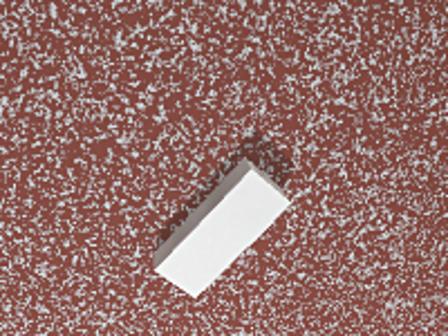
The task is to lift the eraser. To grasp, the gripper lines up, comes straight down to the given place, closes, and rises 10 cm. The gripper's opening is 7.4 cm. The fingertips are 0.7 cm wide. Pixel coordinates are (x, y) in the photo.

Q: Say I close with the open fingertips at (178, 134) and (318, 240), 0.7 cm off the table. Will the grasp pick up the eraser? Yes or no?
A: Yes
